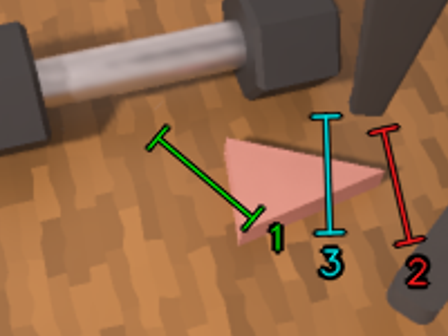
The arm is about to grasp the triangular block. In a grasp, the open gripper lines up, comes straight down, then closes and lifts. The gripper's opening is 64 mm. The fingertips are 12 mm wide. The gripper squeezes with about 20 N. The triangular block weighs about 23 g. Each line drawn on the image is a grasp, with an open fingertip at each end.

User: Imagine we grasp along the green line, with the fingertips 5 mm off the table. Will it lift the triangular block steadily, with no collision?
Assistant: No
